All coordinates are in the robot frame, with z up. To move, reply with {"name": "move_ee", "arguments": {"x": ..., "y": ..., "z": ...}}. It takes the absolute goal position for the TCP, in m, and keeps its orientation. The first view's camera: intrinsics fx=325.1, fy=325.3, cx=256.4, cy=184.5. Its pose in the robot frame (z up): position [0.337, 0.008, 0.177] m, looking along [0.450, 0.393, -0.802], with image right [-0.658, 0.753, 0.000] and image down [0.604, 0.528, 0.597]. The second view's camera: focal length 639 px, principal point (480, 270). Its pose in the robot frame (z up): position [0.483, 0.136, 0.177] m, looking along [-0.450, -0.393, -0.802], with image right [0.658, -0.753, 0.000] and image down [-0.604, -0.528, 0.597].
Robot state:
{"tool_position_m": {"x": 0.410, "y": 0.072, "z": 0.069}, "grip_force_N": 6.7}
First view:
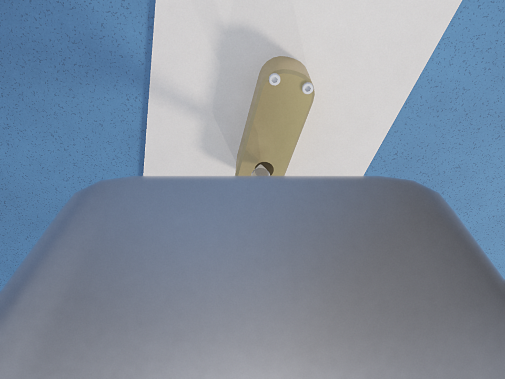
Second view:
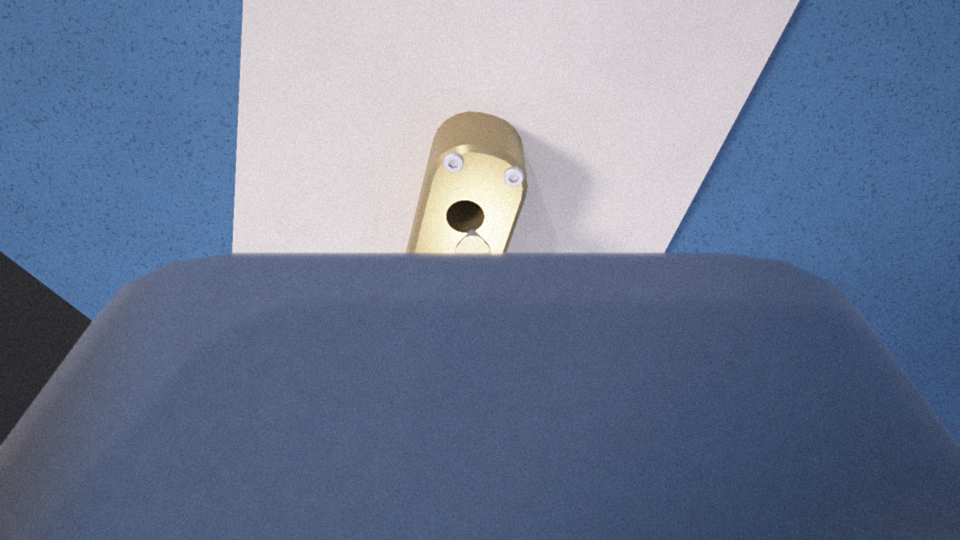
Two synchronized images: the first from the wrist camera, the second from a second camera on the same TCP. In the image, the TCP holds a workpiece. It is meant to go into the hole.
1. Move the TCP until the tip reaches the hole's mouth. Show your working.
Now at {"x": 0.410, "y": 0.072, "z": 0.069}
Move by {"x": 0.002, "y": 0.004, "z": -0.002}
x: 0.410 + 0.002 = 0.412
y: 0.072 + 0.004 = 0.076
z: 0.069 - 0.002 = 0.067
Final answer: {"name": "move_ee", "arguments": {"x": 0.412, "y": 0.076, "z": 0.067}}
